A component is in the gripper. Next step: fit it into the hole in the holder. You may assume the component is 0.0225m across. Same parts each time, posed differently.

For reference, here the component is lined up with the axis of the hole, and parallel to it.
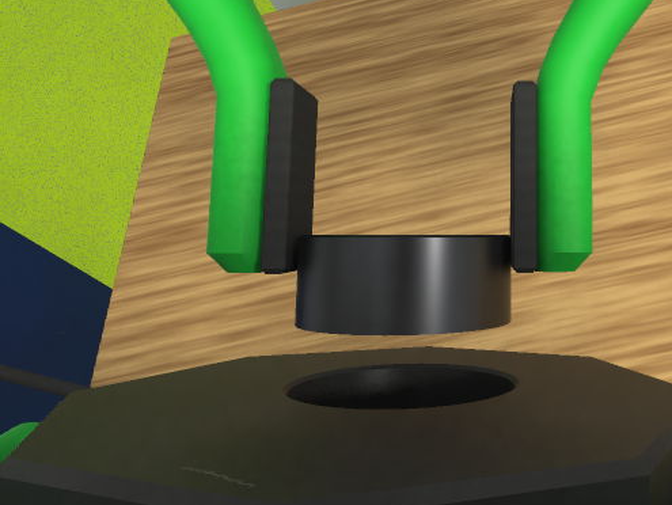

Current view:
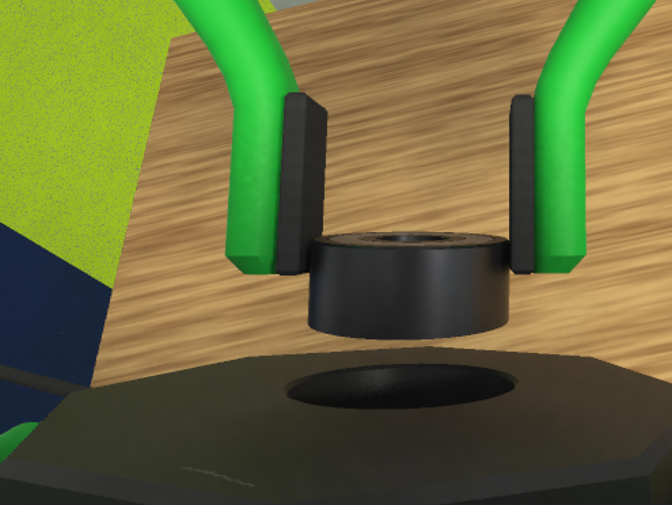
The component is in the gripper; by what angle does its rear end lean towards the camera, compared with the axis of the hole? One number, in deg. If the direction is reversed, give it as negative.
4.2
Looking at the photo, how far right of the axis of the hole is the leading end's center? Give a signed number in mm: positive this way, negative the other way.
0.5
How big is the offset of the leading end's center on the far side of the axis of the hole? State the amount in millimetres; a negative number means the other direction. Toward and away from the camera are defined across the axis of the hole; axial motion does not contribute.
5.7
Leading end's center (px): (410, 319)

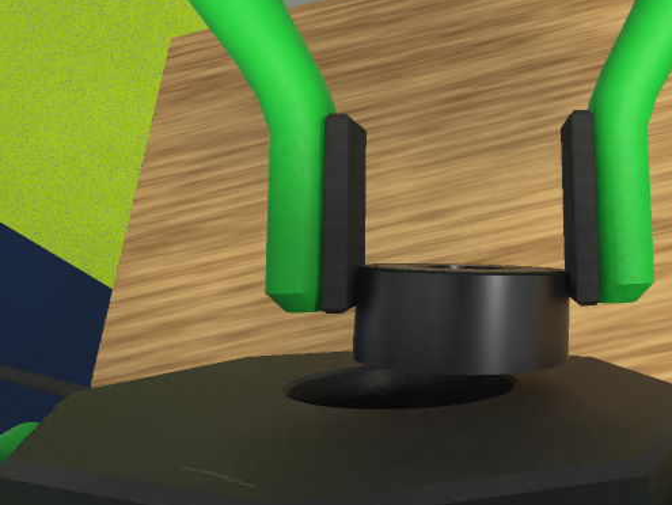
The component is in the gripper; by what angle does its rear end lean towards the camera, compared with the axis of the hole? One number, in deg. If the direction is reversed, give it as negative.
-0.2
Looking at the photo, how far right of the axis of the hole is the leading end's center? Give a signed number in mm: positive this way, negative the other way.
6.0
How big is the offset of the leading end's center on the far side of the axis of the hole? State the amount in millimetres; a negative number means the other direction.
-1.2
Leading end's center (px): (461, 355)
